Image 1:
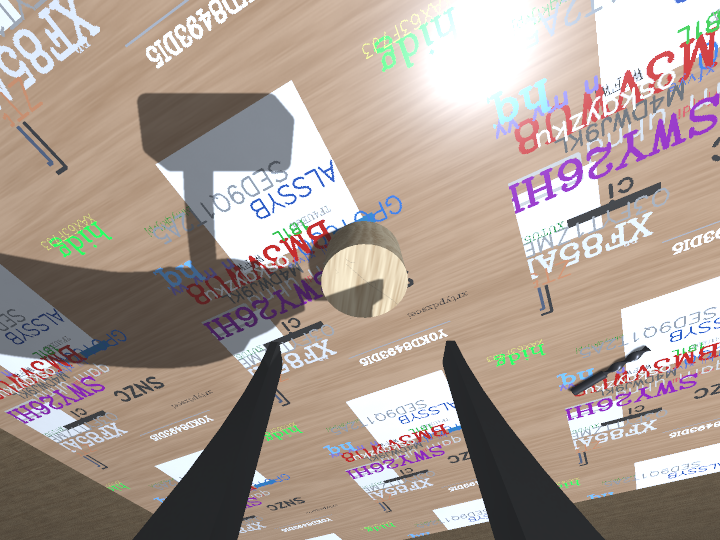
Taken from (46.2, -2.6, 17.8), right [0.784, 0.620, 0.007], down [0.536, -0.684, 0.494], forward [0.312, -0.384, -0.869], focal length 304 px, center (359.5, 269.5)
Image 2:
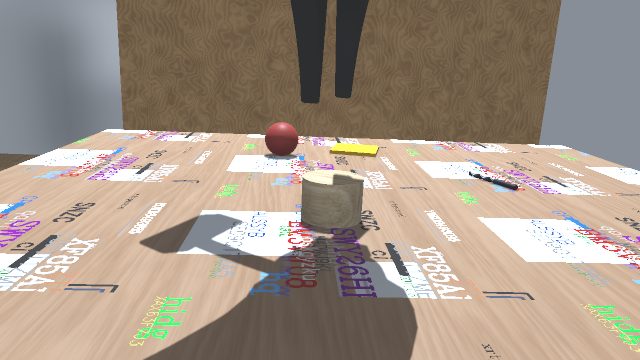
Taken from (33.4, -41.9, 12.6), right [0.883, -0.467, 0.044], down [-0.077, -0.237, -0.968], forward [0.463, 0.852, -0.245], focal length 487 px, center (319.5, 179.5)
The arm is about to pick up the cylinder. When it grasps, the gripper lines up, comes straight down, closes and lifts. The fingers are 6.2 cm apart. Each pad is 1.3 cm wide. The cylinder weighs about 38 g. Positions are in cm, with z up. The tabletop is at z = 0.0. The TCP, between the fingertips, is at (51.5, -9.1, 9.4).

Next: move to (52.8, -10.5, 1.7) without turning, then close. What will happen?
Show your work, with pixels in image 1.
Open fingertips: (313, 285) and (411, 284)
Their height above the table: 1.7 cm
Way in: clear.
The fingers overlap it by 1.7 cm from their tips.
Width at the pads: 4.6 cm
Once gripped, the pads press on it about 10° from head-on.
Weight: about 38 g
Center of mass: (364, 268), 1.2 cm horizontally from the middle of where it's gripped
The pads can hold that.
Answer: It's held firmly, and lifts cleanly.
